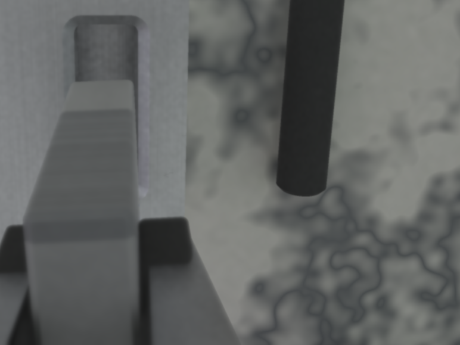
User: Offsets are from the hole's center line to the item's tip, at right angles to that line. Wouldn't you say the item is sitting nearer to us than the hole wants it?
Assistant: No
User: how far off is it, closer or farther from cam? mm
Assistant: farther, 6.7 mm
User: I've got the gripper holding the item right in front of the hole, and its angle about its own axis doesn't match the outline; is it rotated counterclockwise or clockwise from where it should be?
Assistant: It's rotated 3° counterclockwise from where it should be.
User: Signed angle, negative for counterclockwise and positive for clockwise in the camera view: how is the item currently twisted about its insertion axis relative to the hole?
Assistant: -3°
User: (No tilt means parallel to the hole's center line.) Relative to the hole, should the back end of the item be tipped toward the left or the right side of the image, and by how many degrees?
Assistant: Toward the right side, 2 degrees
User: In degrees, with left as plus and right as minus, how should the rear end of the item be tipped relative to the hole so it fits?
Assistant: -2°
